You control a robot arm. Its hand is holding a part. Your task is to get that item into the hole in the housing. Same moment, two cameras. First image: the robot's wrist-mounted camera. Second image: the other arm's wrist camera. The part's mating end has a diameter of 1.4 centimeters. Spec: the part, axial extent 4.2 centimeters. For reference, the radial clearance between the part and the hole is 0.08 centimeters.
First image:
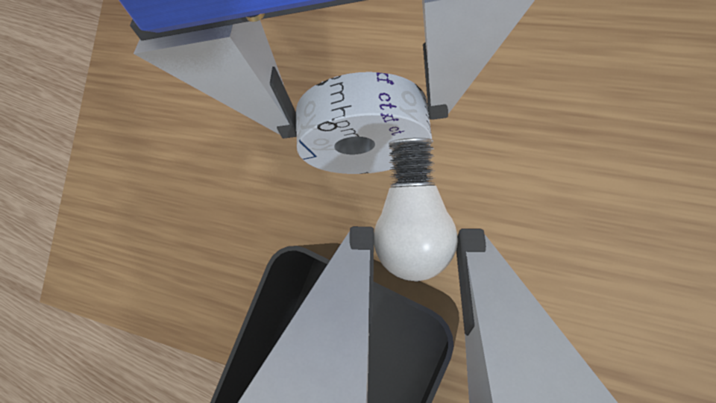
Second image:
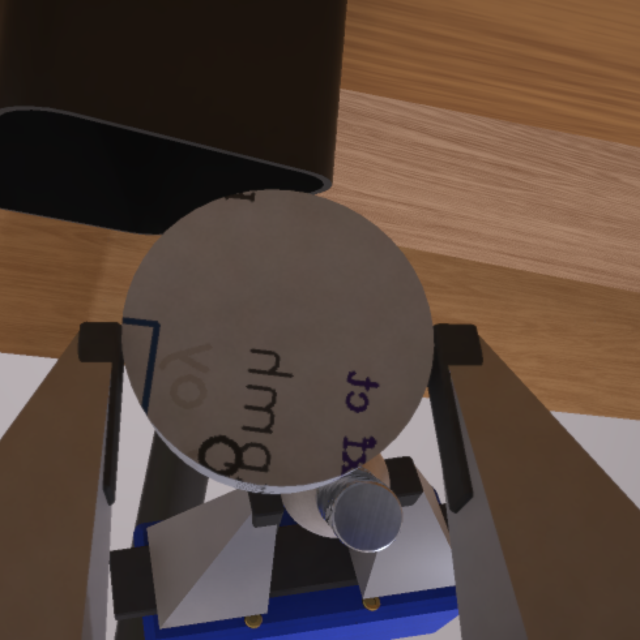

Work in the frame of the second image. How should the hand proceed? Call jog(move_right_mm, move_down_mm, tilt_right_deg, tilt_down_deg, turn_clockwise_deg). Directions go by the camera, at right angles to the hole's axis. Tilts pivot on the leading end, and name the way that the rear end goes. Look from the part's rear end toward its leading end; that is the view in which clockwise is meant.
jog(-21.0, -25.5, 4, 18, 0)

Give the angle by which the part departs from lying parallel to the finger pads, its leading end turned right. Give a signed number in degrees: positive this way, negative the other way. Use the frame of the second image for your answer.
-3
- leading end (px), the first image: [410, 140]
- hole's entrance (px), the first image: [354, 145]
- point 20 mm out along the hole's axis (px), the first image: [358, 196]
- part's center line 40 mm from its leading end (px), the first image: [416, 272]
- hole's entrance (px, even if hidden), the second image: [252, 371]
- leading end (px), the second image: [367, 517]
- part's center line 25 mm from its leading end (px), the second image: [336, 484]
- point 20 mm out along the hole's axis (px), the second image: [249, 392]
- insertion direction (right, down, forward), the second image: [-0.09, -0.33, -0.94]
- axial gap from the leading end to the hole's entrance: 13.3 mm
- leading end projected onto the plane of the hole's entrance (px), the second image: [382, 514]
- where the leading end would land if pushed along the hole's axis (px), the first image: [406, 102]

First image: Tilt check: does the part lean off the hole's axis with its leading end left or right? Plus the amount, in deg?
right, 3 deg

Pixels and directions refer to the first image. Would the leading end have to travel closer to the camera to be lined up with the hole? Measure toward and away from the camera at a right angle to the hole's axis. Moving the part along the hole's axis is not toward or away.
no

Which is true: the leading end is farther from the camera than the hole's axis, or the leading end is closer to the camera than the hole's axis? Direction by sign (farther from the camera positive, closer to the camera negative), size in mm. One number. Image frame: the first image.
-27.1
